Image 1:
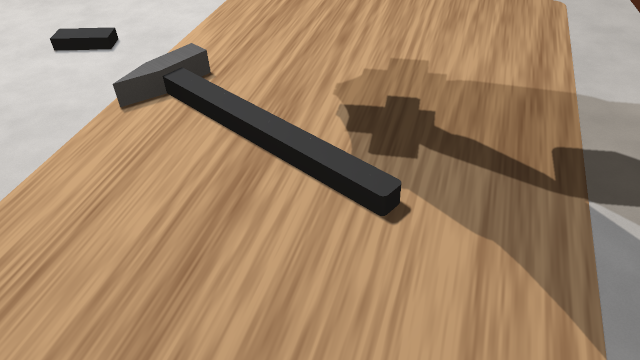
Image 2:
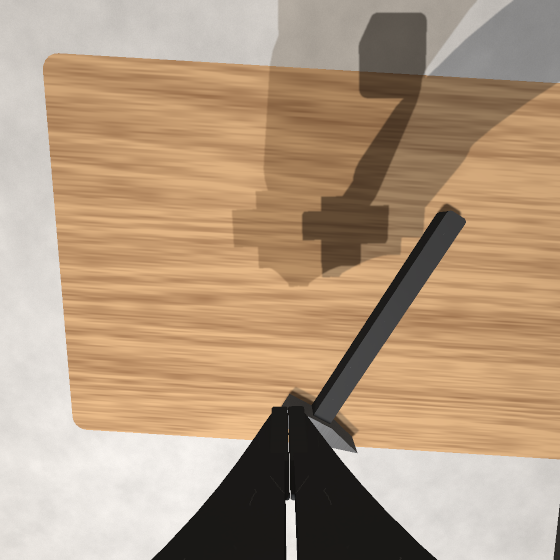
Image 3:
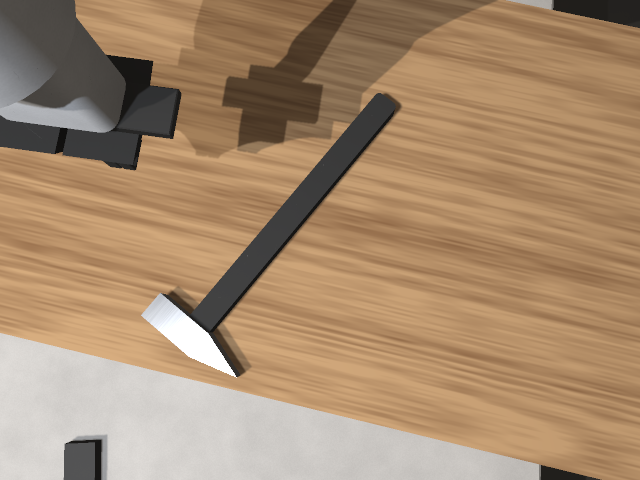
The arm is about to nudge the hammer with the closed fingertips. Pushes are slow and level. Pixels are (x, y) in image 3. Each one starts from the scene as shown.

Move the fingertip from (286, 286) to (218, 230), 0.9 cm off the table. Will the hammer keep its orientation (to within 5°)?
No.

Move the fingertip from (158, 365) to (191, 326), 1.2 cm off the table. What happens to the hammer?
It slides along with almost no turn.

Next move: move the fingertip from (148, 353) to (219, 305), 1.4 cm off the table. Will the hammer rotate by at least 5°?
No

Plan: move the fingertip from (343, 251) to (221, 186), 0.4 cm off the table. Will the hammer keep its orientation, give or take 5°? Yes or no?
No

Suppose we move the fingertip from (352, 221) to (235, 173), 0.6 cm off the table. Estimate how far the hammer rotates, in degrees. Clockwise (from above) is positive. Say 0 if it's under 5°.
-36

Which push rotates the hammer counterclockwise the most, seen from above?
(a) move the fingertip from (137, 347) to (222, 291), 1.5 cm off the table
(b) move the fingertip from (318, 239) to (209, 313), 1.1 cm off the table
(b)

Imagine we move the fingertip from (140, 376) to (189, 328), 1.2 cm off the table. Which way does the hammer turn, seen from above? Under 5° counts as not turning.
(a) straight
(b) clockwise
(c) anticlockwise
a
